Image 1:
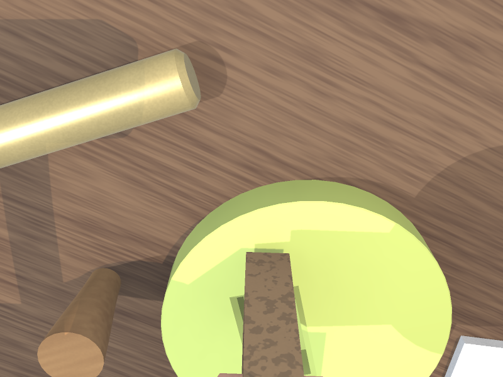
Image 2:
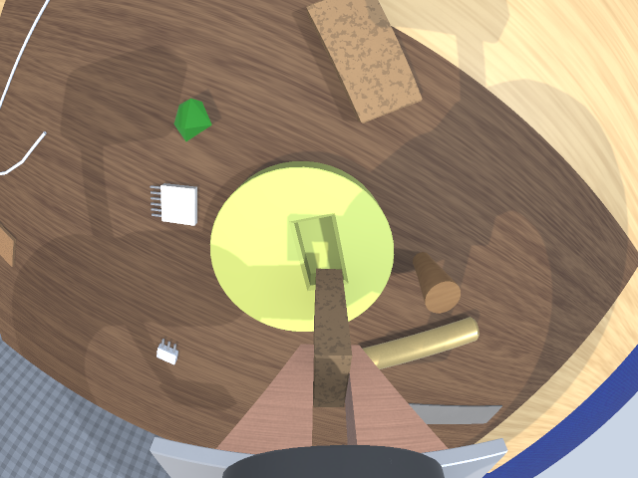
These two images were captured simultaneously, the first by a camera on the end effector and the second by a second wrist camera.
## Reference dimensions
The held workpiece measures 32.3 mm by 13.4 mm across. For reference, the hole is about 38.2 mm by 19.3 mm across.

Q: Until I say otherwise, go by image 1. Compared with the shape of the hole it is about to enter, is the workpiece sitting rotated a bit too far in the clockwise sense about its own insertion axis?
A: Yes
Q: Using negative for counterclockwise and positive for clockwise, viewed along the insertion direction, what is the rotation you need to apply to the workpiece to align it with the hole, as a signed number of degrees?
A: -14°
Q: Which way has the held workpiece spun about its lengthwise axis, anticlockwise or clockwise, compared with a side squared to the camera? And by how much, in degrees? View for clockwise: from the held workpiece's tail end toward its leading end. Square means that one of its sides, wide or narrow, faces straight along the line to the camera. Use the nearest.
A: 4° clockwise
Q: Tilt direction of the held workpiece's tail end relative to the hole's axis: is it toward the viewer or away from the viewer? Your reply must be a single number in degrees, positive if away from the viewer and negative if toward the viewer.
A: 0
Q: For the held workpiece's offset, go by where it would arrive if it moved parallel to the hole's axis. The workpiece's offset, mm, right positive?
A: -3 mm
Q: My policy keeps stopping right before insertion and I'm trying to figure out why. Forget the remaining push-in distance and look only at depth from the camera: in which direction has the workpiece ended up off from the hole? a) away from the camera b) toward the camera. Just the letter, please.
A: b
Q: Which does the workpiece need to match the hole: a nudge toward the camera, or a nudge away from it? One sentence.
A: It needs a nudge away from the camera.
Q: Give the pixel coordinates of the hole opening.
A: (275, 340)
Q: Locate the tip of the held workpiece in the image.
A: (265, 294)
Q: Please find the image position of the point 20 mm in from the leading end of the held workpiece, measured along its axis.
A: (266, 335)
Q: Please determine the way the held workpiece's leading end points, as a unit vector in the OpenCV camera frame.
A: [0.00, -0.41, 0.91]
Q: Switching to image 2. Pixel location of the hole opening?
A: (320, 254)
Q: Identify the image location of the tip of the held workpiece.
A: (327, 293)
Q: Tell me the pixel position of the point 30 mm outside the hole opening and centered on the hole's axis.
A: (320, 285)
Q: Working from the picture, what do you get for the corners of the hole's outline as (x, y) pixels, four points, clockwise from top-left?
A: (293, 224), (331, 217), (344, 281), (310, 287)
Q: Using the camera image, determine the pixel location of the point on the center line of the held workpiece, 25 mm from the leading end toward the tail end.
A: (328, 322)
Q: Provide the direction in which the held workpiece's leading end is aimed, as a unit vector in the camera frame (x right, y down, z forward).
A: [0.00, -0.41, 0.91]
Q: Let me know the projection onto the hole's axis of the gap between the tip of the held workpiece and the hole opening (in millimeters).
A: 4
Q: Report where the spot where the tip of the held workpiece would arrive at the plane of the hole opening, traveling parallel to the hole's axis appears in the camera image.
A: (327, 289)
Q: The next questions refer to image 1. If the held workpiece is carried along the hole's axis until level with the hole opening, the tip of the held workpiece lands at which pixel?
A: (264, 287)
